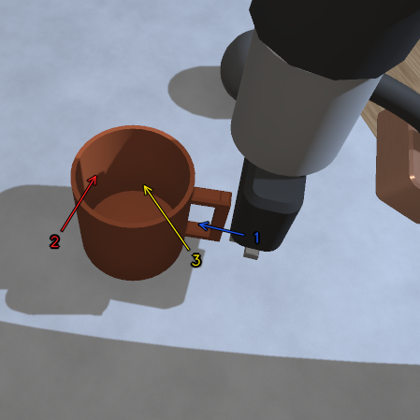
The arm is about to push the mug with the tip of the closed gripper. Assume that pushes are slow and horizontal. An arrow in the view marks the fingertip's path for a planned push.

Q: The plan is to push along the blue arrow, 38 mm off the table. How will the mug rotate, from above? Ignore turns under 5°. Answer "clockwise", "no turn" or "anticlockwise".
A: no turn
